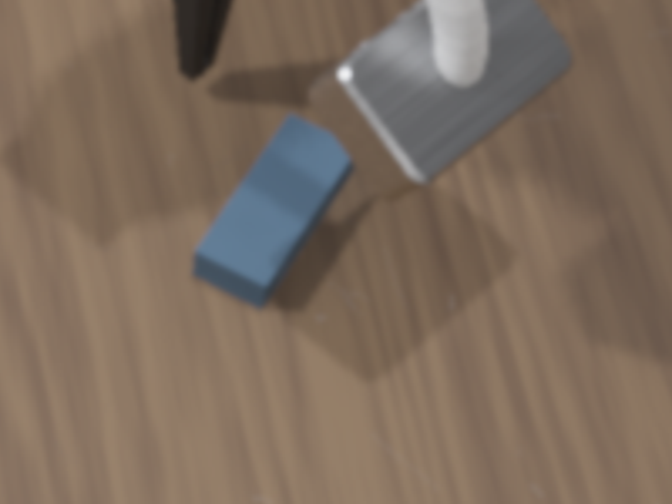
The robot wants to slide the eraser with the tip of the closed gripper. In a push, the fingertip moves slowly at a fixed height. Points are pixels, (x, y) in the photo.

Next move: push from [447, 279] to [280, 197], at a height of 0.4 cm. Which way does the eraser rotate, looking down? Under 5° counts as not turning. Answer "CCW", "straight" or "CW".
CCW
